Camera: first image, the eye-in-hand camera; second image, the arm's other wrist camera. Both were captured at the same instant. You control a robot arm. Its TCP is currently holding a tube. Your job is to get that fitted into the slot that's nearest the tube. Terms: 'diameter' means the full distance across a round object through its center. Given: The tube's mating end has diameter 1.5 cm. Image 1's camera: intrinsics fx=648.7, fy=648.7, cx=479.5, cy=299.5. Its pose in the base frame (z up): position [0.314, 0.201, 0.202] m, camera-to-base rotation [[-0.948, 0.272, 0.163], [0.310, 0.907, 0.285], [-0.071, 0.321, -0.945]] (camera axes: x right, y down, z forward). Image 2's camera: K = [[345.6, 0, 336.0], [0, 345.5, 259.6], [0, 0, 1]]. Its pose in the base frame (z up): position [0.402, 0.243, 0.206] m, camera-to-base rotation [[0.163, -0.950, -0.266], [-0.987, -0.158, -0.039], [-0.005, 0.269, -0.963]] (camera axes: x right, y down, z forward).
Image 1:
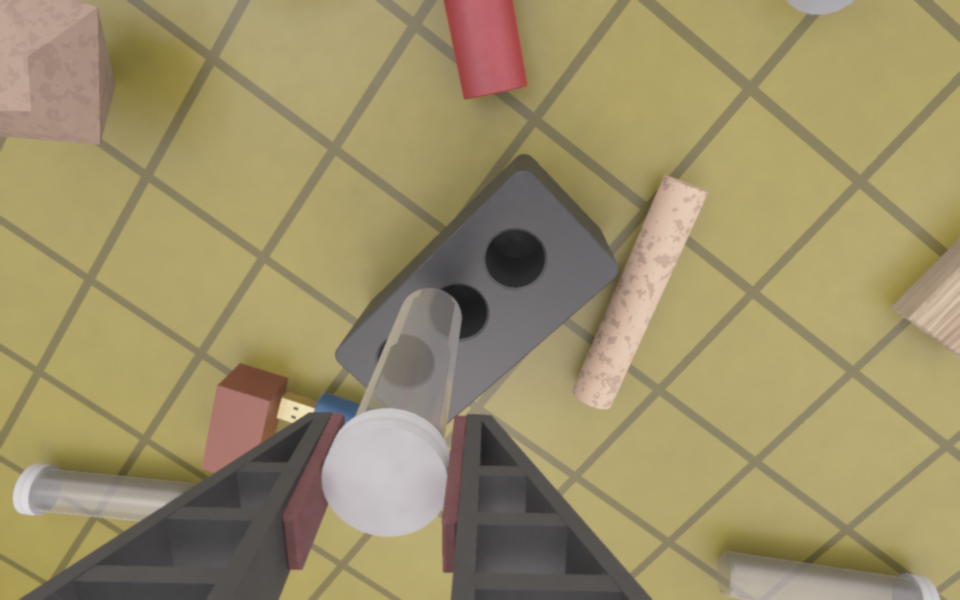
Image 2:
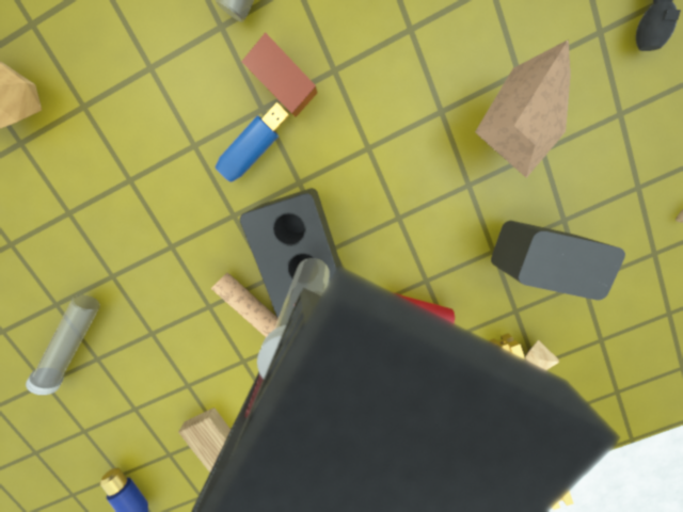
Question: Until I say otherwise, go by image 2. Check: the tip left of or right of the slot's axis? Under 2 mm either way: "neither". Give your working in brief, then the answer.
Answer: Tip at (313, 272), slot at (303, 269)
Gap along the axis ≈ 14.5 mm
Pushed straight in, it lands at (315, 264)
Its miss has a component of 10.3 px right
Scale that way ≈ 2.0 px/mm
Offset = 10.3 / 2.0 = 5.2 mm
Answer: right
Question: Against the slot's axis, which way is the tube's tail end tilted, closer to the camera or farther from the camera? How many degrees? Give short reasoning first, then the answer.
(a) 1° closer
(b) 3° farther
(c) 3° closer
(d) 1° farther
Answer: If it were straight, the tube would be seen about 18° from end-on
It's seen about 21° from end-on
Its tail end leans 21 - 18 = 3° farther from the camera, so its tip points closer to the camera
Answer: b
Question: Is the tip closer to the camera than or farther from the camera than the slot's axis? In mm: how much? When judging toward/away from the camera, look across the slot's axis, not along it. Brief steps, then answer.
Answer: Image 2: tip at (313, 272), slot at (303, 269)
Image 1: tip at (430, 316), slot at (458, 312)
Let g be the gap along the axis, d the offset away from image 2's camera, and s the offset to the right in image 2
s ≈ 5.2 mm
In image 2 it looks 0.2 mm out along the axis: 0.31 g + 0.95 d - 0.05 s = 0.2
In image 1 it looks 2.7 mm out along the axis: 0.35 g - 0.43 d - 0.83 s = 2.7
Solving: g = 14.7 mm, d = -4.3 mm
Answer: closer, 4.3 mm
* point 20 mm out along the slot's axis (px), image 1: (449, 341)
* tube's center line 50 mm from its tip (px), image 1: (403, 414)
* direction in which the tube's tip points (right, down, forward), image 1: [0.02, -0.31, 0.95]
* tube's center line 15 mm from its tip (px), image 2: (310, 285)
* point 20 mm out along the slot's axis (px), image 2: (298, 282)
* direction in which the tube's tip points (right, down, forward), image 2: [0.02, -0.31, 0.95]
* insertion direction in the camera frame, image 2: [0.00, -0.27, 0.96]
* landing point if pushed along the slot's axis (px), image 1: (438, 297)
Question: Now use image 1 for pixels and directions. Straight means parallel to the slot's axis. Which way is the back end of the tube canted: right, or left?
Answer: It's canted right.
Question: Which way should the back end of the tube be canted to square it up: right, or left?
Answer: It should be canted left.
